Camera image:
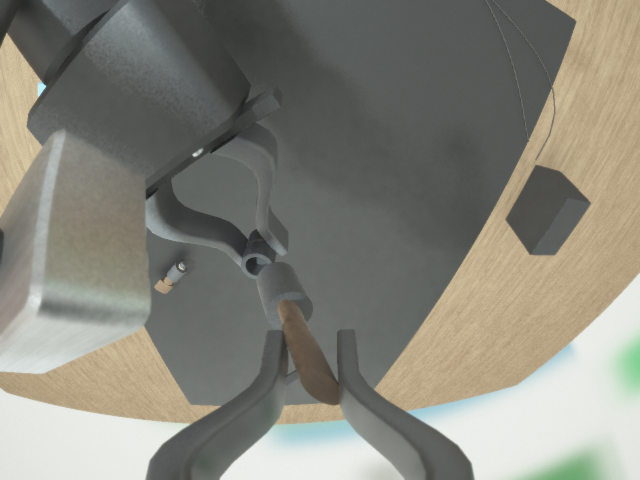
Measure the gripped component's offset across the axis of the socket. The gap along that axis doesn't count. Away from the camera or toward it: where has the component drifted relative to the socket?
Toward it
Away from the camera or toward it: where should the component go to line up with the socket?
Away from it
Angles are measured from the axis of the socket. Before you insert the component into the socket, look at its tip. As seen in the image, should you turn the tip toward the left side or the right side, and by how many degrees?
The right side, 14.5 degrees
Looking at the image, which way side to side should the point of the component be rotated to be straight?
Right
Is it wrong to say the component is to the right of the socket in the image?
No
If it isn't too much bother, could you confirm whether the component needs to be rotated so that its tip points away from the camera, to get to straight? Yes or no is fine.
No
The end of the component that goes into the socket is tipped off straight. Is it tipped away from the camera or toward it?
away
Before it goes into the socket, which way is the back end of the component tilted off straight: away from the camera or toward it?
The back end is tilted 15.3° toward the camera.
